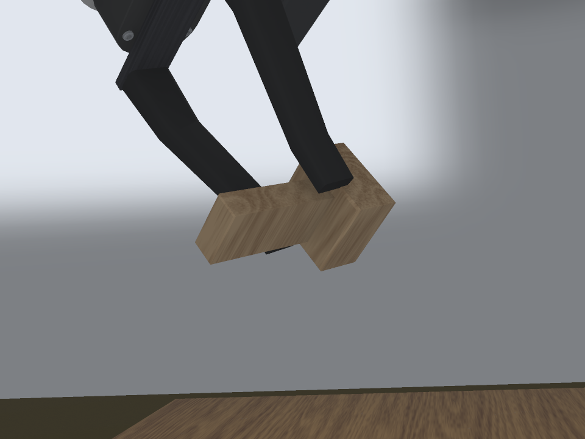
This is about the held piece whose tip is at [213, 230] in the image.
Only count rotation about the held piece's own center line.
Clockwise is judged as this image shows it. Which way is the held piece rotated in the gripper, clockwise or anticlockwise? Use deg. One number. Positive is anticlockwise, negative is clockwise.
+10

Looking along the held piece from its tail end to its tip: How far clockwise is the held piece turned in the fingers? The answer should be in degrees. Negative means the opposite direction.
+10

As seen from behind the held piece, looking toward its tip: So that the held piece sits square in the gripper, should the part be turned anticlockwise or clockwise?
Anticlockwise

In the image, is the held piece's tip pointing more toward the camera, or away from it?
Toward

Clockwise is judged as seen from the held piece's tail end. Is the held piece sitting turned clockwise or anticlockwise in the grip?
Clockwise
